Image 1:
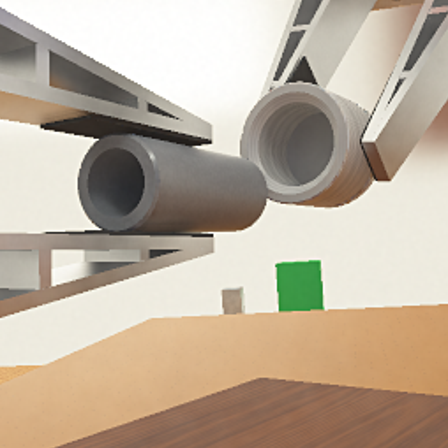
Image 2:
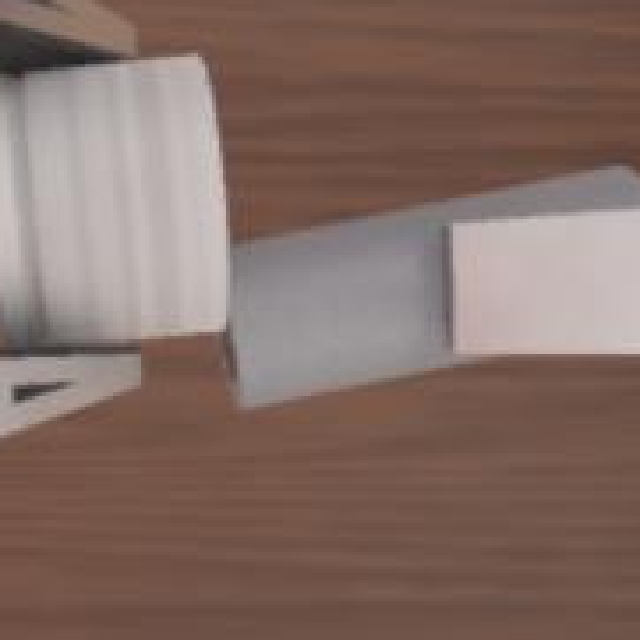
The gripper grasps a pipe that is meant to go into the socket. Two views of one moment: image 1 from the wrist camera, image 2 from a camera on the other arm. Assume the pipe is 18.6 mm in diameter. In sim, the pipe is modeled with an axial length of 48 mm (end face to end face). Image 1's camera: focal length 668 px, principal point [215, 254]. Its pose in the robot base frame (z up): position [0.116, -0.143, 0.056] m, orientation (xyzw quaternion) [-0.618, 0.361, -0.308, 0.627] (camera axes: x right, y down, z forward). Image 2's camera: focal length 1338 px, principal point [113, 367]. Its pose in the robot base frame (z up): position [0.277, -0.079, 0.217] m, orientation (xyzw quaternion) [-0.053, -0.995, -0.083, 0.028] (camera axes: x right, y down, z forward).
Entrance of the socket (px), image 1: [291, 143]
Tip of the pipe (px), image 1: [233, 194]
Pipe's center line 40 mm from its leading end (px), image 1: [141, 185]
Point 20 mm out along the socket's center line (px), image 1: [247, 131]
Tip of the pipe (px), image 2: [223, 330]
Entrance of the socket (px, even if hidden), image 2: [210, 194]
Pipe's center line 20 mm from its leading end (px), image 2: [394, 294]
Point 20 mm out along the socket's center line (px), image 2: [400, 174]
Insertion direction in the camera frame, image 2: [-0.99, 0.10, -0.01]
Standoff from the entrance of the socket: 1 mm
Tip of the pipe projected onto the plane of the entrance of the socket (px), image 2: [214, 331]
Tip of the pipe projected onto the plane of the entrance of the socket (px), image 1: [235, 194]

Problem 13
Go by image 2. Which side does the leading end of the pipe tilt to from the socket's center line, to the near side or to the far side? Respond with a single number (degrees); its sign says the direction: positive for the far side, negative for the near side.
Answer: -1

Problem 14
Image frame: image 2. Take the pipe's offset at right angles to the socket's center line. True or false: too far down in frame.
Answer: True

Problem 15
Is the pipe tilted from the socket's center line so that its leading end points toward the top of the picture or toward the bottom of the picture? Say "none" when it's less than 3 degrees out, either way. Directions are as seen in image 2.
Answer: Down

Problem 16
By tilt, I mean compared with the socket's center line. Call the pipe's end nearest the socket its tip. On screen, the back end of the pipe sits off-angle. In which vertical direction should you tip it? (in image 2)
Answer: Down

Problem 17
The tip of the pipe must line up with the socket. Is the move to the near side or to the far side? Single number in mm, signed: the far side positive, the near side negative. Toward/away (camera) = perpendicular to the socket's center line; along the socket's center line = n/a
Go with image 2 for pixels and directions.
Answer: -12

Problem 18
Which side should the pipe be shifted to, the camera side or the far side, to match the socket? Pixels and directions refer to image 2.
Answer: The camera side, 12 mm.
